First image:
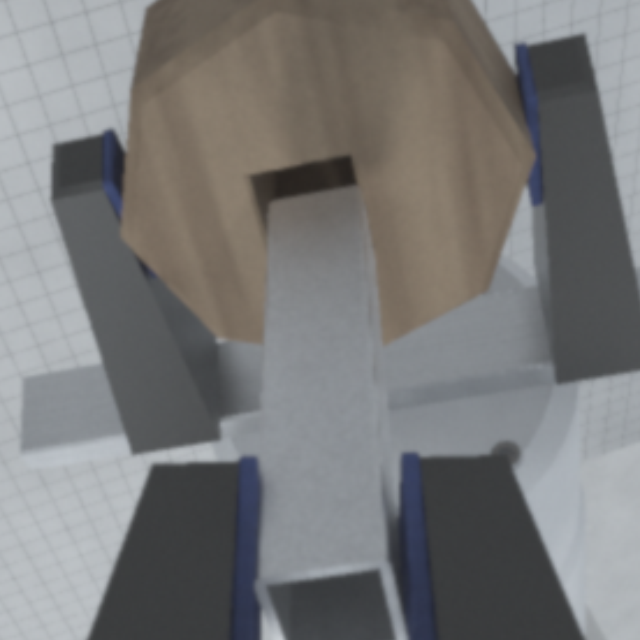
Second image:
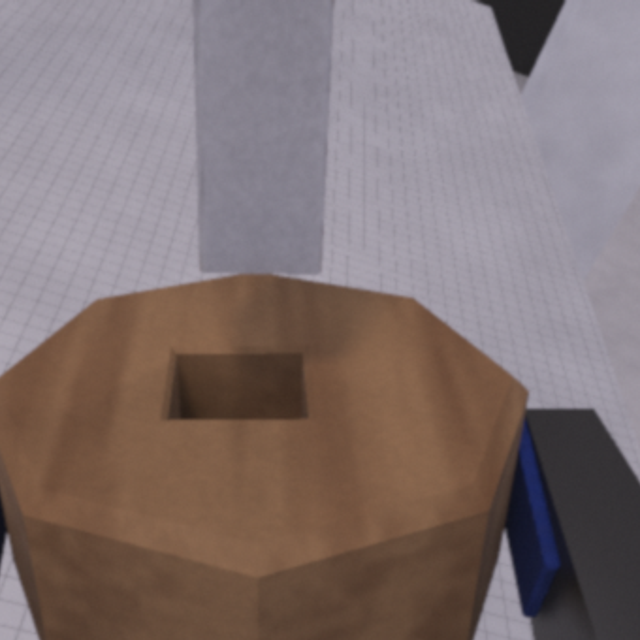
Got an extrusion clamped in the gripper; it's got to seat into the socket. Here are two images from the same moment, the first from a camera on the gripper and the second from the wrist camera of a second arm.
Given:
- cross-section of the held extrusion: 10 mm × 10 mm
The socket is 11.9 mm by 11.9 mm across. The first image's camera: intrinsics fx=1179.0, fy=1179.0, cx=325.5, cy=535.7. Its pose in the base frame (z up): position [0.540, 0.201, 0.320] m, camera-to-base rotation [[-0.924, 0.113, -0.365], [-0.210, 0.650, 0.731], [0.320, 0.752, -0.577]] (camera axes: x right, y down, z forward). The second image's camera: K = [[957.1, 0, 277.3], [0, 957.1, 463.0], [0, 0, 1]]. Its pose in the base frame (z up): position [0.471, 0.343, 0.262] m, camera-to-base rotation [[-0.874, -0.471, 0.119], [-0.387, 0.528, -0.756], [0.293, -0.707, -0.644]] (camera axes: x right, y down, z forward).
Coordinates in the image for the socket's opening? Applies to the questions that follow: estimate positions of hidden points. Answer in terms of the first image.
(311, 211)

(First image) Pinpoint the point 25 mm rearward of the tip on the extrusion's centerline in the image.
(326, 374)

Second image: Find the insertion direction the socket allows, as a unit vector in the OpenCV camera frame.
[-0.01, 0.82, 0.58]

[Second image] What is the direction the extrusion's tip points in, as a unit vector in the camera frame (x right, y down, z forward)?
[-0.02, 0.86, 0.51]

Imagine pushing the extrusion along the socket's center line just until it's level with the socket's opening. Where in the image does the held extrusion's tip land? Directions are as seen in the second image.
(261, 361)

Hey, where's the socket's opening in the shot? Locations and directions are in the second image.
(239, 380)

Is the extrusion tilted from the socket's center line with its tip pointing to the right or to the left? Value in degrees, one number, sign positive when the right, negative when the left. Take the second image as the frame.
-1

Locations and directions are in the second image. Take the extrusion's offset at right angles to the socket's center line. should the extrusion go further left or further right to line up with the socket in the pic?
further left

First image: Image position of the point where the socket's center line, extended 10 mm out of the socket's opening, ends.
(311, 263)

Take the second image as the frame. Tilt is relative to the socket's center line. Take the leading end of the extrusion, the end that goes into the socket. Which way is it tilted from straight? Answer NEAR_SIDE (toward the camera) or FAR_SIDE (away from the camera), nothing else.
NEAR_SIDE

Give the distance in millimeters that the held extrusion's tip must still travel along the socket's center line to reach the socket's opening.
10 mm

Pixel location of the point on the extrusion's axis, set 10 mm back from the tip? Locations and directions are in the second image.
(262, 132)

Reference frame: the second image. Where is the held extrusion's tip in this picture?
(260, 253)

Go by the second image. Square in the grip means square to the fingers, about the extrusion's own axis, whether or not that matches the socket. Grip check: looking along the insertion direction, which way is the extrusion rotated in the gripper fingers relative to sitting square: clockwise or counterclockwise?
Counterclockwise

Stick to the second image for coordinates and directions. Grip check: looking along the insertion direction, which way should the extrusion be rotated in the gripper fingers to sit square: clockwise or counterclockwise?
Clockwise

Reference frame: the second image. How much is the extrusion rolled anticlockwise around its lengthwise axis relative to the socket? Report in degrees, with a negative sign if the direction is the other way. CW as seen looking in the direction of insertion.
-1

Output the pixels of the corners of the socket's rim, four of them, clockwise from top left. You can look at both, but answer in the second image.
(176, 348), (302, 348), (309, 415), (167, 416)

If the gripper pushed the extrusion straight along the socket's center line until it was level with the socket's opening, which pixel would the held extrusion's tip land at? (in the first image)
(321, 182)

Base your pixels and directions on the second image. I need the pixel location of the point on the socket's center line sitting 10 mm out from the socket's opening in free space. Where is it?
(236, 275)

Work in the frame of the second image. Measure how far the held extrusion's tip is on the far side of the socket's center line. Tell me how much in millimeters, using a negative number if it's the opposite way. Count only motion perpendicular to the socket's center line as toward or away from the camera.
4

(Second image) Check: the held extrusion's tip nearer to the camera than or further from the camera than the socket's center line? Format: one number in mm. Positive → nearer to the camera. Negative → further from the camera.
-4

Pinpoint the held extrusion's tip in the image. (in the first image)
(322, 235)

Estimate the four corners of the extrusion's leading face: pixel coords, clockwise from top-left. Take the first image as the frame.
(267, 202), (360, 184), (376, 266), (287, 282)

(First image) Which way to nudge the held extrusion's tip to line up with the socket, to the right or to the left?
left

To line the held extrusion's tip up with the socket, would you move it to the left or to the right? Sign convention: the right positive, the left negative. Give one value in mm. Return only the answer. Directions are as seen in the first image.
-1

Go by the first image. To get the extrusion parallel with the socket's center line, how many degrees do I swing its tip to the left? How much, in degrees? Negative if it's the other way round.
0
